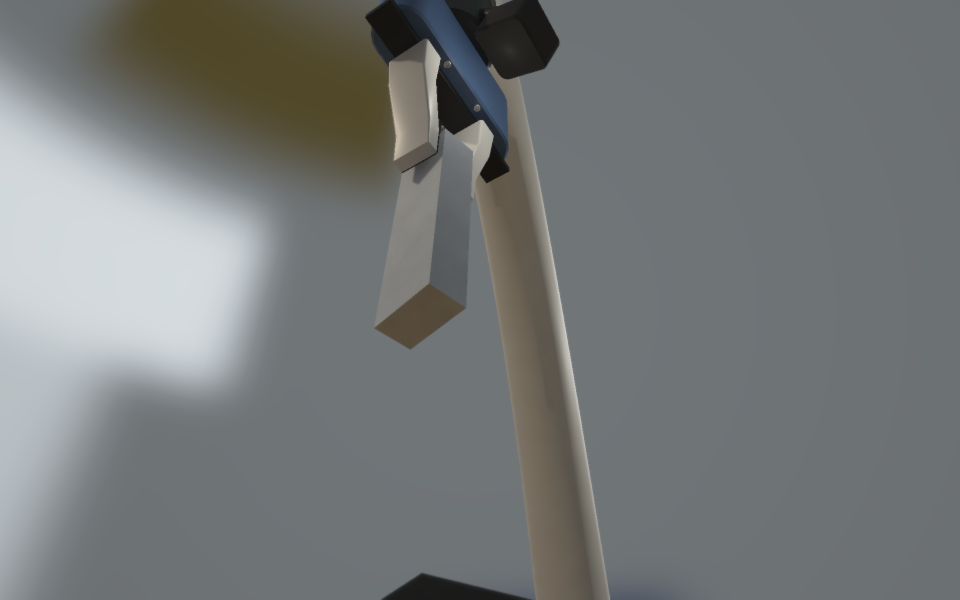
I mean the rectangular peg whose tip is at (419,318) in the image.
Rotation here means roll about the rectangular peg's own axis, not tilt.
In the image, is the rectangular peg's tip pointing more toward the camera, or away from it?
Toward
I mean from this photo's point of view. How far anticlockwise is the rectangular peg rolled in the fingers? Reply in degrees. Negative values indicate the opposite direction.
14.4
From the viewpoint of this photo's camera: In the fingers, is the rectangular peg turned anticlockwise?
Yes
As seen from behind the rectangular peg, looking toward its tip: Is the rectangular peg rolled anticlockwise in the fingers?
No
